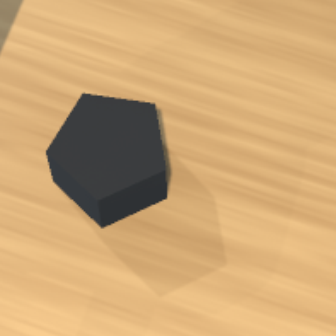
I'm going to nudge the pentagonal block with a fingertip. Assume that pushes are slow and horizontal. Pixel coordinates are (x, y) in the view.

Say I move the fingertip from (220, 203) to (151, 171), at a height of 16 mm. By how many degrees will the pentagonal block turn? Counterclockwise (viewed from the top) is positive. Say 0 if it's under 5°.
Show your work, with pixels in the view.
In the view, it goes mostly left.
The center of mass is at (111, 158). Projected to the push's height, it's at (110, 152).
The push's line passes through the center of mass.
Pushing left, through the center of mass, slides it with almost no turn.
Answer: 0
